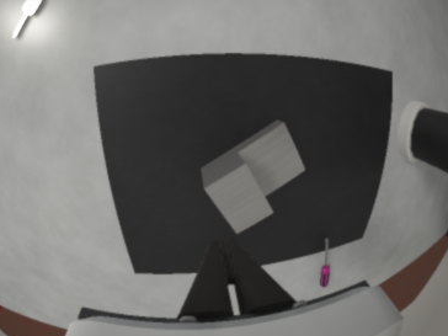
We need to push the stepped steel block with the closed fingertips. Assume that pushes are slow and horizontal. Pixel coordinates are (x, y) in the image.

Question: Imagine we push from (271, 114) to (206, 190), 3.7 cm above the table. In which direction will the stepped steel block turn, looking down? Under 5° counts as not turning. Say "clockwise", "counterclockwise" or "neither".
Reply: counterclockwise
